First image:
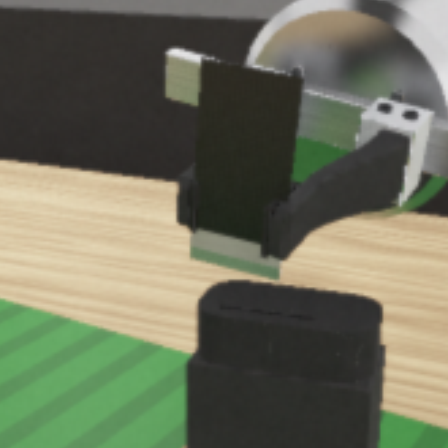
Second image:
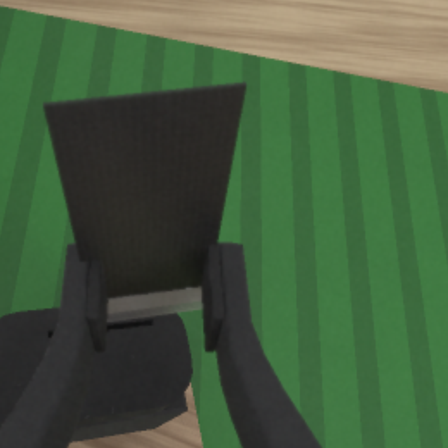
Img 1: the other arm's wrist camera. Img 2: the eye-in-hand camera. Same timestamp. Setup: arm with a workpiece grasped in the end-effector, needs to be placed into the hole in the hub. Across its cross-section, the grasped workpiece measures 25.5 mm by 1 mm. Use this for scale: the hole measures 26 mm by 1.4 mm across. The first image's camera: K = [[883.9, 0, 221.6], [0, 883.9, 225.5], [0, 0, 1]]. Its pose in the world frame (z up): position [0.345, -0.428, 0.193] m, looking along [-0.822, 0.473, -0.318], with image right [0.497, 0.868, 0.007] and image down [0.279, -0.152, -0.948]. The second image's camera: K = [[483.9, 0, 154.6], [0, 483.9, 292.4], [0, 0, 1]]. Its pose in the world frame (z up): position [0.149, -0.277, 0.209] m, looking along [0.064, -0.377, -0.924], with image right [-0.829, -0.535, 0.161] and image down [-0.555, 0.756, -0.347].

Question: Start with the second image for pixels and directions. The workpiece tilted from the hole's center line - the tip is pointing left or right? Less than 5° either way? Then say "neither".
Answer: Right
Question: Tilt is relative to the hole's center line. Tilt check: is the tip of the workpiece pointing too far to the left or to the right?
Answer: right
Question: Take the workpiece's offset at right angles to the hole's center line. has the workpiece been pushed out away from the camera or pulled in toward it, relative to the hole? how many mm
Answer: pushed out away from the camera, 3.5 mm
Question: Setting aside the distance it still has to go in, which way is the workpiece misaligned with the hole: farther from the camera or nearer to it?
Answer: Farther
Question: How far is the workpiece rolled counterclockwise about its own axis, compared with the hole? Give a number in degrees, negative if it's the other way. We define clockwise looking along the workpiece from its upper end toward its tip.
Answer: -1
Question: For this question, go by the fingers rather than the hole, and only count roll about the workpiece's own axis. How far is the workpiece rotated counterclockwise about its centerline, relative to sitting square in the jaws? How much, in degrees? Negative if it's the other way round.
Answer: 9
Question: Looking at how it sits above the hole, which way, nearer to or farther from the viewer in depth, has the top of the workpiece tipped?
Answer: Away from the viewer
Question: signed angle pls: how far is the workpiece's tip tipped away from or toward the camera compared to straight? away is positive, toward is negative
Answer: -7°
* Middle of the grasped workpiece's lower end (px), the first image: [234, 268]
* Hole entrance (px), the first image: [268, 312]
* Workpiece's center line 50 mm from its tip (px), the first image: [249, 97]
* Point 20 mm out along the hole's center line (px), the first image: [269, 242]
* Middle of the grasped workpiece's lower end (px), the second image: [150, 314]
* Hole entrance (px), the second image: [102, 328]
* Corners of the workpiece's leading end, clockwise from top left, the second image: [94, 320], [204, 305], [205, 308], [94, 324]
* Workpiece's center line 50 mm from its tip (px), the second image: [147, 142]
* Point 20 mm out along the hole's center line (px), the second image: [108, 300]
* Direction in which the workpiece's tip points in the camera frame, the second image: [0.00, 0.51, 0.86]
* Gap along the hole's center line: 10.9 mm
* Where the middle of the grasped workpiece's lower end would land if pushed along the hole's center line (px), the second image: [143, 328]
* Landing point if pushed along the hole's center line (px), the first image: [233, 305]
